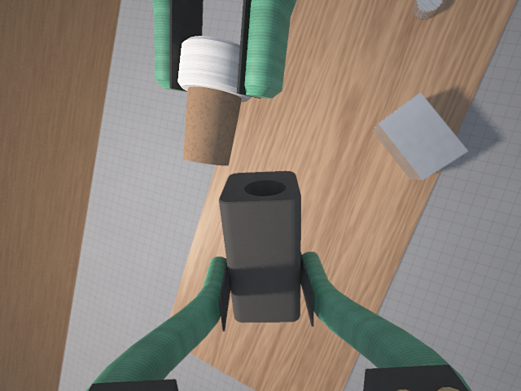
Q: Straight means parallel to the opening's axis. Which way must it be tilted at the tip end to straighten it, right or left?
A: right

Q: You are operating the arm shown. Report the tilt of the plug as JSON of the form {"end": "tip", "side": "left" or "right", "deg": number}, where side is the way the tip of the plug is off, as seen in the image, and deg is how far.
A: {"end": "tip", "side": "left", "deg": 13.9}

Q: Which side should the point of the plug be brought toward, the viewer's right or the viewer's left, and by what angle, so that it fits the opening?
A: The viewer's right, 13.9°

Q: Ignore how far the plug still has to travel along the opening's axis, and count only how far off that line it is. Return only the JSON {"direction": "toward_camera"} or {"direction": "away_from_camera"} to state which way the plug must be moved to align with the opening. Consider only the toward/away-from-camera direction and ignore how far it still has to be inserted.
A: {"direction": "away_from_camera"}

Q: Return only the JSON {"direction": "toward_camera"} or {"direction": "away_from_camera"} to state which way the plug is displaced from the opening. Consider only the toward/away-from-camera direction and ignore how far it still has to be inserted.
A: {"direction": "toward_camera"}

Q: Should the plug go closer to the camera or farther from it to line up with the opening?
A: Farther

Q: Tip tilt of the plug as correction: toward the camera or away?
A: As correction, the tip should be tilted 13.1° away from the camera.

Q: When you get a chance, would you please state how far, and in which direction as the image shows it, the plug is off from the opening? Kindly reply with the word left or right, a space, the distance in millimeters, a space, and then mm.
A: left 17 mm
